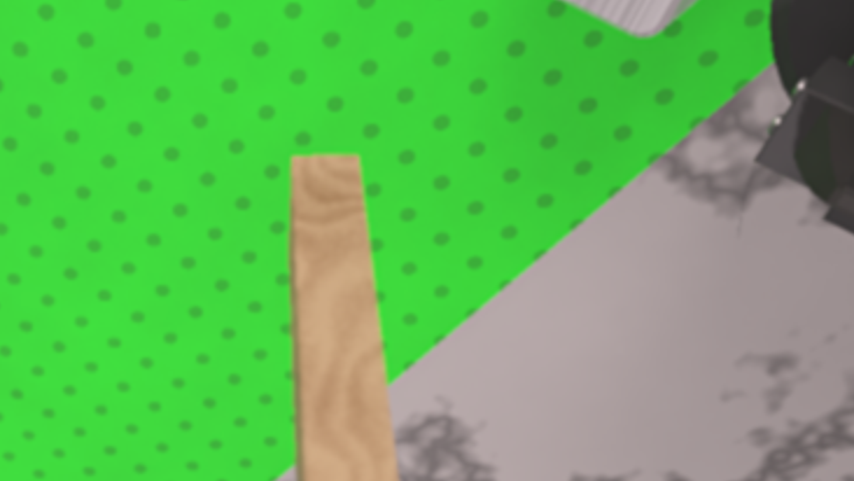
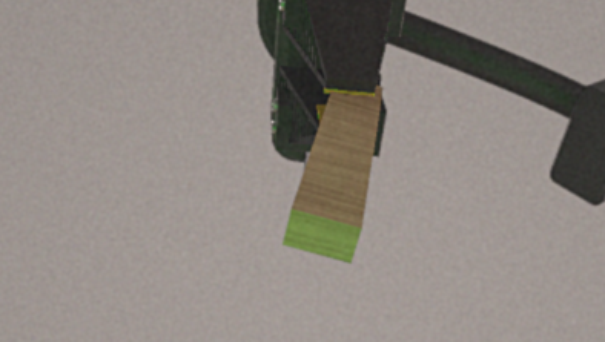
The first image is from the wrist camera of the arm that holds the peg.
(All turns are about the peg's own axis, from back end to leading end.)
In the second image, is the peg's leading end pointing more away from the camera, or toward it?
toward
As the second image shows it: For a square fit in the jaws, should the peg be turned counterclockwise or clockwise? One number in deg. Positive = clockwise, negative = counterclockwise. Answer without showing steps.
-7
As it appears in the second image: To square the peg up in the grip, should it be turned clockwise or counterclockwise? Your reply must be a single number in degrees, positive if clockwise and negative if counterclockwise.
-7
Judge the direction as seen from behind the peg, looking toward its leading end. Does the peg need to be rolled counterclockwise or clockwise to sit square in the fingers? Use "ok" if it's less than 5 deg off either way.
clockwise
